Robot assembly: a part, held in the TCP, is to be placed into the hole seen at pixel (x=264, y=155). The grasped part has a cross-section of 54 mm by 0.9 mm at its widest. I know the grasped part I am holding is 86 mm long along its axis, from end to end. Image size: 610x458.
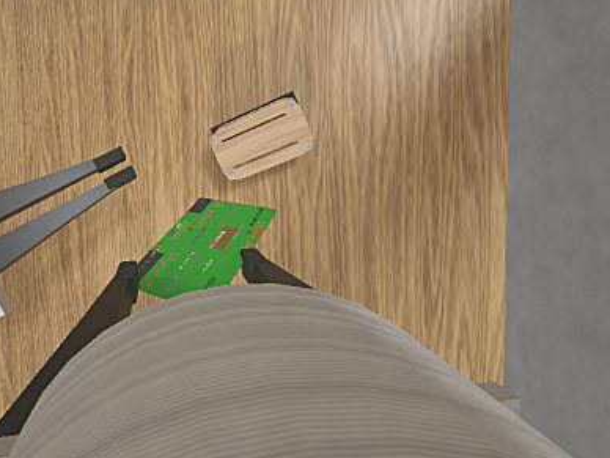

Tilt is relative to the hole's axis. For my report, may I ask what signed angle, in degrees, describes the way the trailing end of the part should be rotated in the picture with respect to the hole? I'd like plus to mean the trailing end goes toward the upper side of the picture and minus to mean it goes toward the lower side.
+16°

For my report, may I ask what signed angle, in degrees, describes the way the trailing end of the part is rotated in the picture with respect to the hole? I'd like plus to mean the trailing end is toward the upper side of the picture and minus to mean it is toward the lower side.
-16°

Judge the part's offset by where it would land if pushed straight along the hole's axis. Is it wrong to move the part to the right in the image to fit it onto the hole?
No

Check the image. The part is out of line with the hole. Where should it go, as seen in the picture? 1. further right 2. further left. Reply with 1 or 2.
1

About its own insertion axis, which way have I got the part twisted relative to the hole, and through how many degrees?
Clockwise, through 19 degrees.

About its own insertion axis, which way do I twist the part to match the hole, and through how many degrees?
Counterclockwise, through 19 degrees.

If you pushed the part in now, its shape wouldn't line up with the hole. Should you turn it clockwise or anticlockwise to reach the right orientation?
Turn it anticlockwise.

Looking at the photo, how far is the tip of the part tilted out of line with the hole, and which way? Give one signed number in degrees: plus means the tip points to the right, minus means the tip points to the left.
21°

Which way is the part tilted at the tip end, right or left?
Right

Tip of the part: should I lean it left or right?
Left.

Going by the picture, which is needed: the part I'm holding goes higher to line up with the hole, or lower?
higher
